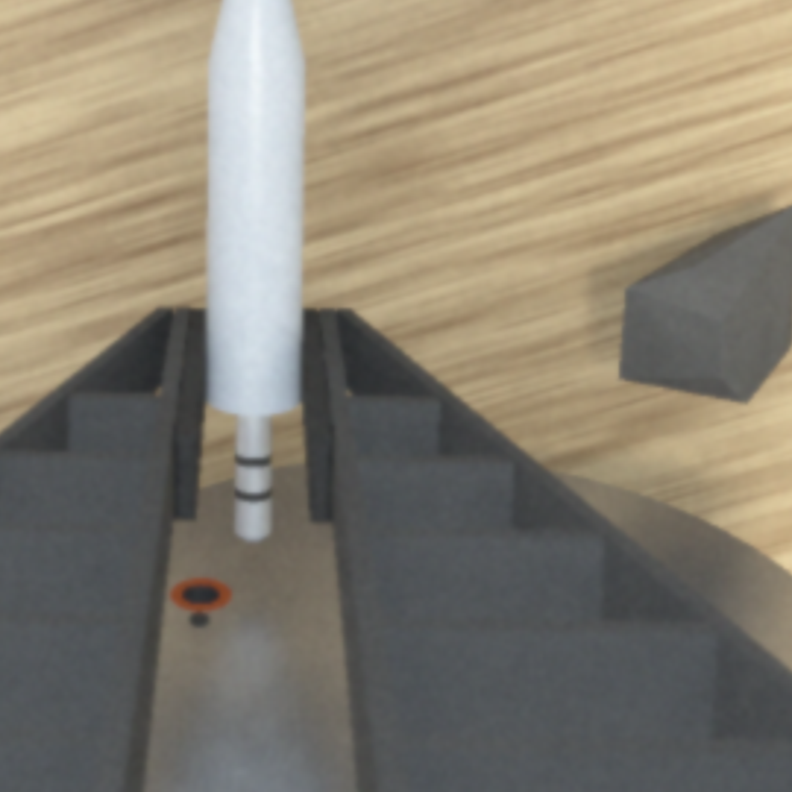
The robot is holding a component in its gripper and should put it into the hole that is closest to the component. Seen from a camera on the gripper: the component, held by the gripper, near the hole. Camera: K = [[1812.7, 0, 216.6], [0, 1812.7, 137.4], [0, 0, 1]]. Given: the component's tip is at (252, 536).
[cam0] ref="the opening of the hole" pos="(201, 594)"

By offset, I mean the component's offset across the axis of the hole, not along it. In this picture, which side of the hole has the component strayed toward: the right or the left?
It has strayed toward the right.
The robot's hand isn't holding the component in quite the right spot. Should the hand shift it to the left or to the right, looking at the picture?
It should shift it to the left.
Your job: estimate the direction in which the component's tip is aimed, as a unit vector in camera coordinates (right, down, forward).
[0.00, 0.98, 0.19]
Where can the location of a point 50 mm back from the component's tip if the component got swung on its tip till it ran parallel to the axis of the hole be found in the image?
(257, 39)
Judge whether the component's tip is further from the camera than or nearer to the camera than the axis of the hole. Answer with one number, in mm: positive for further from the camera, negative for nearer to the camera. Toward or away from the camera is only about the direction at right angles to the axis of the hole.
3.0
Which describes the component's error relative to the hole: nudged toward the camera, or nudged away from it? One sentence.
It's nudged away from the camera.
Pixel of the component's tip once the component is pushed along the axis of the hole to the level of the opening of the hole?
(252, 578)
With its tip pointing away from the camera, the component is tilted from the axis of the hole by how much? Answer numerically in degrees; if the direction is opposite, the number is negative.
-6
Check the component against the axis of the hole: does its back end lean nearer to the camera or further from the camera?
Further
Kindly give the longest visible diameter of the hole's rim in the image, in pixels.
39 px
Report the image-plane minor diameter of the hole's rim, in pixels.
21 px
